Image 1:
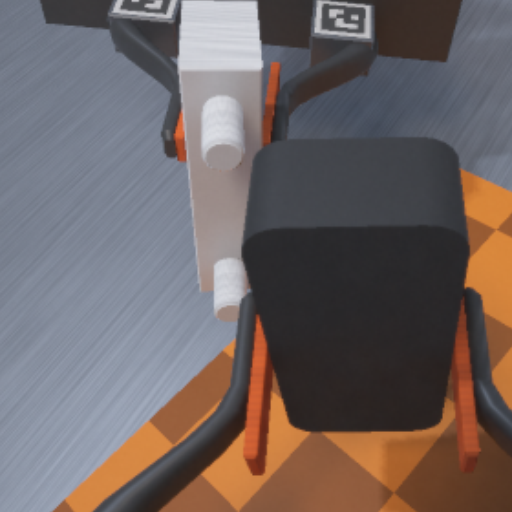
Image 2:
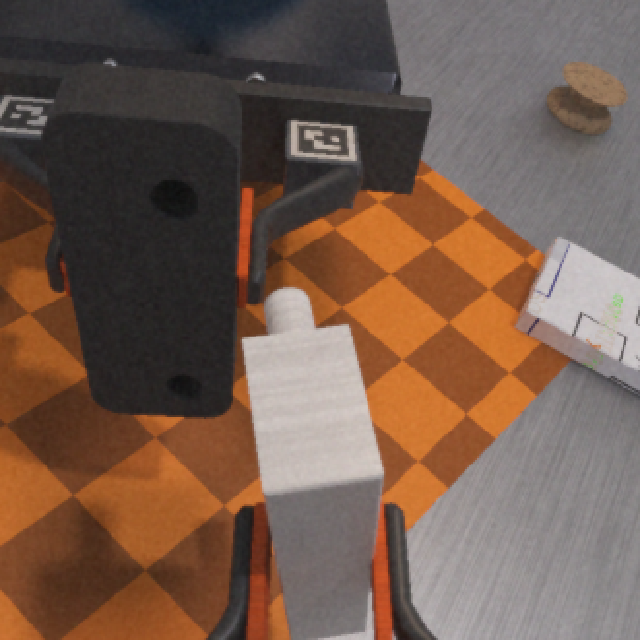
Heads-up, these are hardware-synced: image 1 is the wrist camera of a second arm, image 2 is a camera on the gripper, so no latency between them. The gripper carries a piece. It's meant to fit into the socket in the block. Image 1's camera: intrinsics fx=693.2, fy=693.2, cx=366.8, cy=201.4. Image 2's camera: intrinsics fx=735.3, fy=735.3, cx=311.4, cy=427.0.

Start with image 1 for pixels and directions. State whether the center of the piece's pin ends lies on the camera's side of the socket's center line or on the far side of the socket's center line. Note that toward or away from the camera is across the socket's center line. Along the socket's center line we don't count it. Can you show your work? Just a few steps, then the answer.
Image 1: leading end at (227, 244), socket at (334, 280)
Image 2: leading end at (293, 384), socket at (180, 306)
Let g be the gap along the axis, d the offset away from image 1's camera, and s the offset to the right in image 1
s ≈ -21.2 mm
In image 1 it looks 6.9 mm out along the axis: 0.85 g - 0.53 d - 0.05 s = 6.9
In image 2 it looks 11.0 mm out along the axis: 0.68 g + 0.7 d + 0.23 s = 11.0
Solving: g = 13.1 mm, d = 10.0 mm
Answer: far side

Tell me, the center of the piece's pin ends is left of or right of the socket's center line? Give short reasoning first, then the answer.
Leading end at (227, 244), socket at (334, 280)
Gap along the axis ≈ 13.0 mm
Pushed straight in, it lands at (219, 299)
Its miss has a component of 112.5 px left
Scale that way ≈ 5.31 px/mm
Offset = 112.5 / 5.31 = 21.2 mm
Answer: left

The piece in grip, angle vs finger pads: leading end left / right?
right

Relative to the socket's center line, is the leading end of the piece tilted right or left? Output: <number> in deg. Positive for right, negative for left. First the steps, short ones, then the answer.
Leading end at (227, 244)
30 mm back along its center line: (225, 149)
If it were straight, that would be at (242, 139)
The difference has a component of 17.1 px left
At about 4.35 px/mm, that's 17.1 / 4.35 = 3.9 mm
Its tail end leans asin(3.9 / 30) = 7° that way, so its leading end points right
Answer: 7

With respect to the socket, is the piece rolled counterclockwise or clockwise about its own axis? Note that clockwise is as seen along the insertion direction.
counterclockwise

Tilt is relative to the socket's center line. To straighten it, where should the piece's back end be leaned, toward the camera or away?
It should be leaned toward the camera.

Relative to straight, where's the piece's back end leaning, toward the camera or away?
It's leaning away from the camera.
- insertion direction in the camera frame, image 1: [0.01, 0.78, -0.63]
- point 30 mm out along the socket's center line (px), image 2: (162, 427)
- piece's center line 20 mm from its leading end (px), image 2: (308, 475)
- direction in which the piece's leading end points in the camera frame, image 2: [-0.15, -0.84, 0.53]
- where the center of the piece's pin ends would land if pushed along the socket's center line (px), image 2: (293, 337)

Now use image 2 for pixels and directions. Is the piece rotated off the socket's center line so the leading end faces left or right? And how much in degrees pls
9° left

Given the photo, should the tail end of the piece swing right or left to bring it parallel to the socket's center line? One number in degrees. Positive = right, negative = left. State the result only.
-9
